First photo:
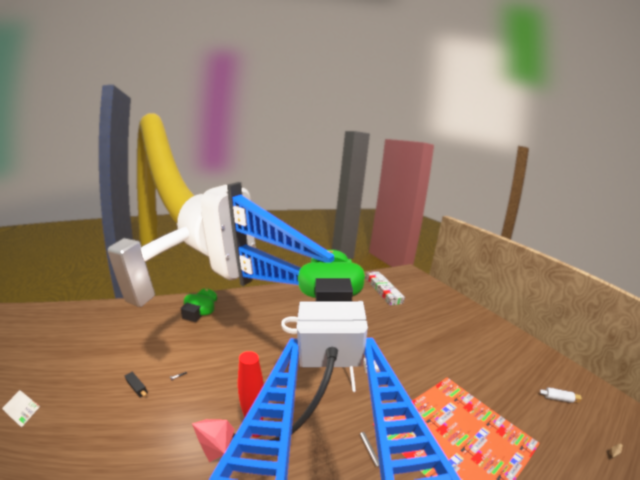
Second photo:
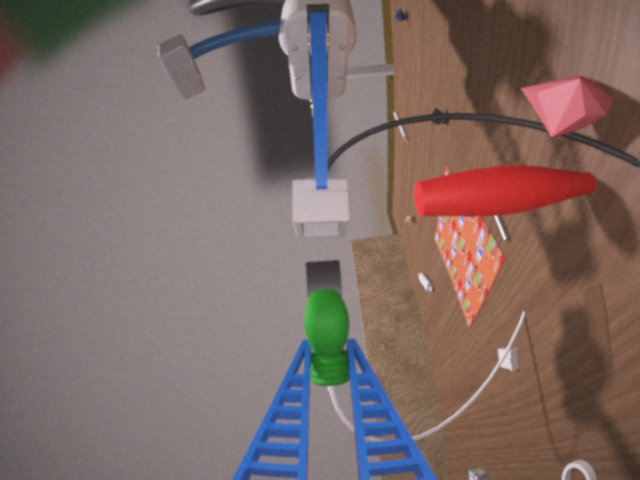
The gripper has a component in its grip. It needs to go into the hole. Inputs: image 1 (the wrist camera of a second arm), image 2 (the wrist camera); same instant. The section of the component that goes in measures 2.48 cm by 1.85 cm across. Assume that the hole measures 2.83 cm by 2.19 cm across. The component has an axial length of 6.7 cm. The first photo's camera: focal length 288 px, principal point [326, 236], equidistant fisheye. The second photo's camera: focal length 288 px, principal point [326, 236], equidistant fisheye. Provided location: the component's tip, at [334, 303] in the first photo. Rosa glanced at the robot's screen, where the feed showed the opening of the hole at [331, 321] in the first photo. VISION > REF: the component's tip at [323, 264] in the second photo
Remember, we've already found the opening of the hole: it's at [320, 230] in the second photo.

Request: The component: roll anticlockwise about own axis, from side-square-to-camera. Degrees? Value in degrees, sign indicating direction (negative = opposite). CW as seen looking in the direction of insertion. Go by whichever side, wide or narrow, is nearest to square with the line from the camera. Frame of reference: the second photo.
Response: 0
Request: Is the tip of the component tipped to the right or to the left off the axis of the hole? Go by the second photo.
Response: left
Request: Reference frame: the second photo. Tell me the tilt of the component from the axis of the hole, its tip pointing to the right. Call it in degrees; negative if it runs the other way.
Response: -2
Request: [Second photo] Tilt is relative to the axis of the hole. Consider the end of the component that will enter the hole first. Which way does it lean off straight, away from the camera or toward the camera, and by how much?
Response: Away from the camera, 2°
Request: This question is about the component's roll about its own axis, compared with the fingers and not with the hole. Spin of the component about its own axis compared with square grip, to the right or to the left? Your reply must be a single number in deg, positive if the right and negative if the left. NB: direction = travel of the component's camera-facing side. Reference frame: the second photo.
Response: -1
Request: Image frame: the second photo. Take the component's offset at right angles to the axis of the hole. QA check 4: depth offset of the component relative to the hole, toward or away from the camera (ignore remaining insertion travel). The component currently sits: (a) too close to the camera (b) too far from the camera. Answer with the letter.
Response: b
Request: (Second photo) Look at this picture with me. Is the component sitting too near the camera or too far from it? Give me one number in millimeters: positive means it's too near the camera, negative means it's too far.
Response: -2 mm
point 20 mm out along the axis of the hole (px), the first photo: [330, 302]
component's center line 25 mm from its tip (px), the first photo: [332, 284]
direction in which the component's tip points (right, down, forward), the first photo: [0.04, 0.35, -0.94]
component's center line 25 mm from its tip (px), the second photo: [325, 308]
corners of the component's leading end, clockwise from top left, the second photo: [306, 261], [338, 259], [337, 267], [309, 269]
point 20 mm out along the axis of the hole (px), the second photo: [321, 264]
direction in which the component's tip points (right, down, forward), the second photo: [-0.07, -0.96, 0.28]
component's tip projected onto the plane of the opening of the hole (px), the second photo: [322, 231]
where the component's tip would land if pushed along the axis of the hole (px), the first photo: [334, 322]
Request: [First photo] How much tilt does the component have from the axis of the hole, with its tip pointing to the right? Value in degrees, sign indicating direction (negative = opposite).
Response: +2
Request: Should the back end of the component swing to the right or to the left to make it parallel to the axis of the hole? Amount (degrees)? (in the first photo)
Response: 2° right
